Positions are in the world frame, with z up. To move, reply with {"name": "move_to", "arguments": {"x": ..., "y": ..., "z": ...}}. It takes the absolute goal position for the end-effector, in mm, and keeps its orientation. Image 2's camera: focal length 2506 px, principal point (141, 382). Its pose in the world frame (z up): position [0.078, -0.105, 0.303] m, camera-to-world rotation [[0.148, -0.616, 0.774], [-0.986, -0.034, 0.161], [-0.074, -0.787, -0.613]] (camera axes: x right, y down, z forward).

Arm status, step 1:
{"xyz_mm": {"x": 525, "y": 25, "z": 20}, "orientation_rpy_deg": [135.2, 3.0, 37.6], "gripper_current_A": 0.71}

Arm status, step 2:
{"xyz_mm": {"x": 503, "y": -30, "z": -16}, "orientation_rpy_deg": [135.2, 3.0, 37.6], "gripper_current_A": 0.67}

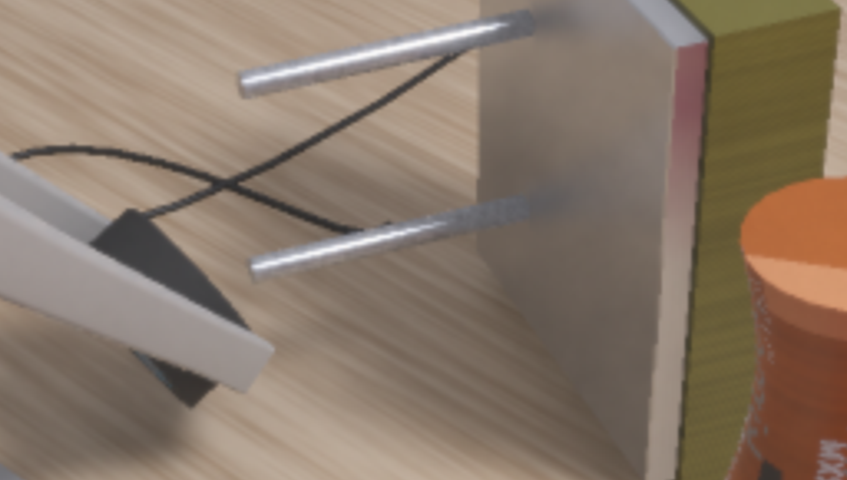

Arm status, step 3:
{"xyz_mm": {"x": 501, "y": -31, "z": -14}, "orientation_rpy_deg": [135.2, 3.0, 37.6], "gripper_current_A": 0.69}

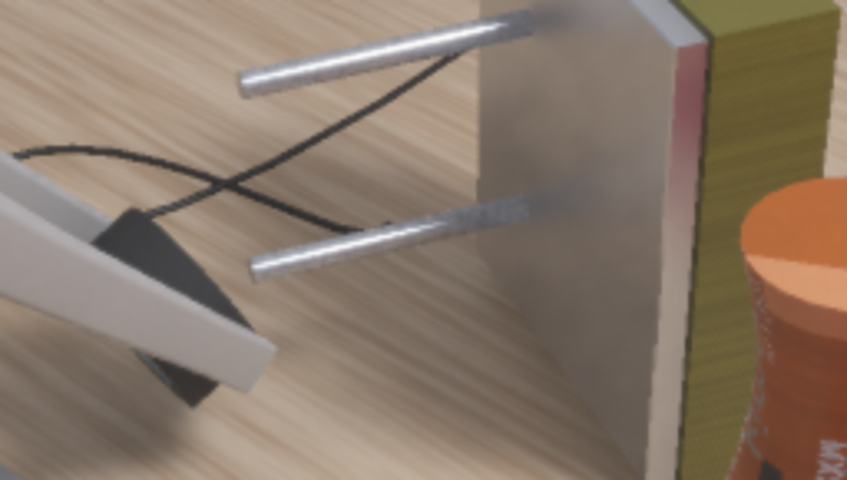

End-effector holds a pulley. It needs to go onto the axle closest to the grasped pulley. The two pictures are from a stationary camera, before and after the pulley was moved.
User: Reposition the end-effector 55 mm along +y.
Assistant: {"name": "move_to", "arguments": {"x": 501, "y": 24, "z": -14}}
